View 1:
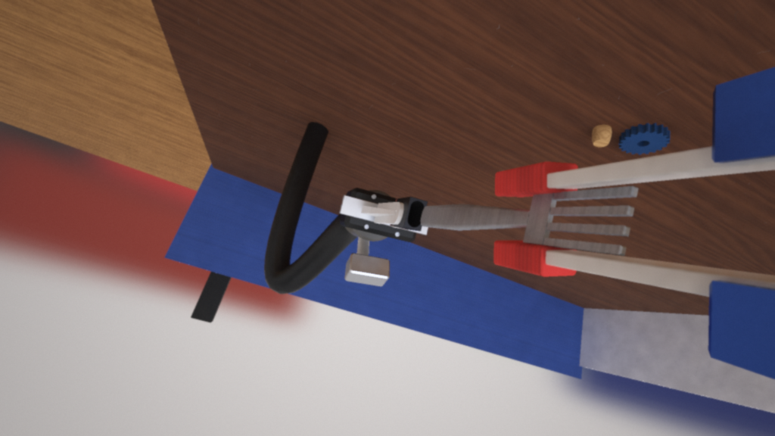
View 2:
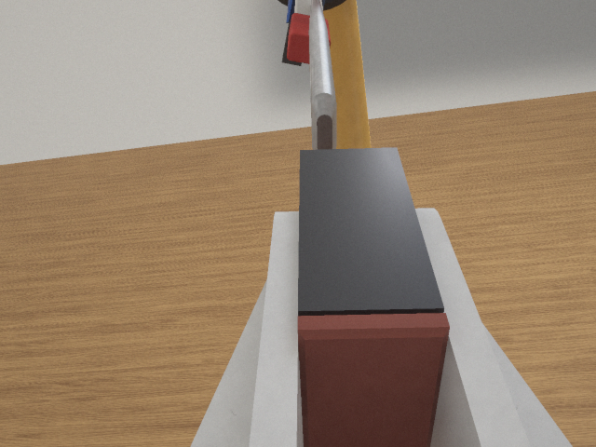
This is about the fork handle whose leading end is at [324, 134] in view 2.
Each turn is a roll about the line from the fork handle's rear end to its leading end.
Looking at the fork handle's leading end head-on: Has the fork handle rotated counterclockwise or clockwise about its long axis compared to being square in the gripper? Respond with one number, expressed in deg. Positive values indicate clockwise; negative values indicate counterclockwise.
-13
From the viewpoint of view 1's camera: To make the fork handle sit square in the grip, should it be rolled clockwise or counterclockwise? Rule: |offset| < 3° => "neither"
Counterclockwise
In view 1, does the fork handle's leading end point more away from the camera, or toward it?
Away
